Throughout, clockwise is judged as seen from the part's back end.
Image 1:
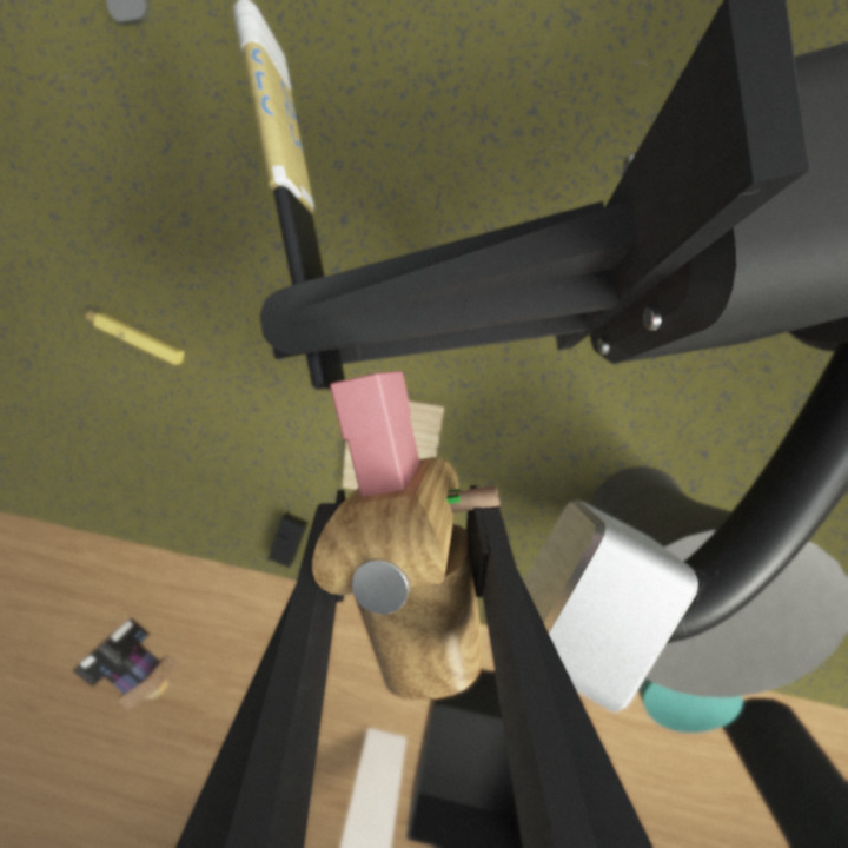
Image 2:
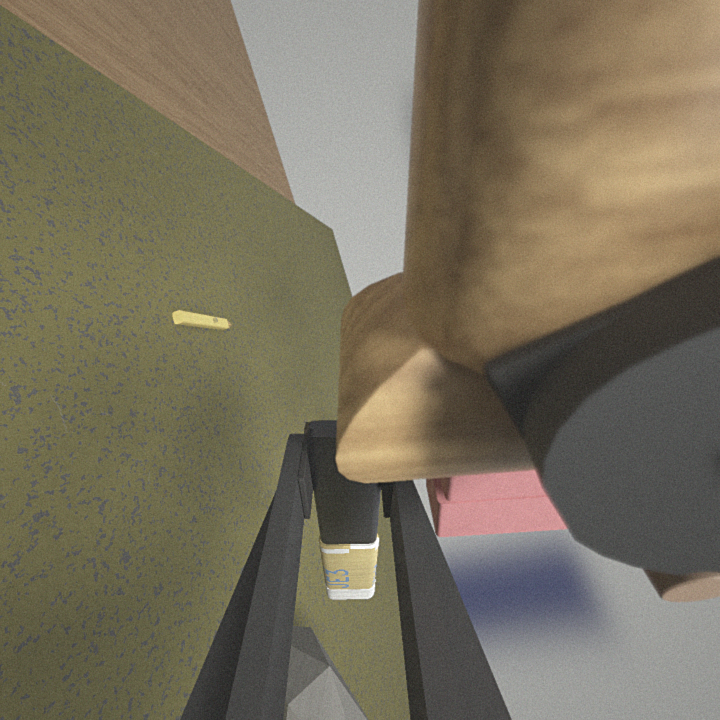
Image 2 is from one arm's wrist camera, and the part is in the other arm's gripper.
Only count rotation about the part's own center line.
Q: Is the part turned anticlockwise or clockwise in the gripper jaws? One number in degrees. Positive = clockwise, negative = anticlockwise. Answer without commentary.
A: -10
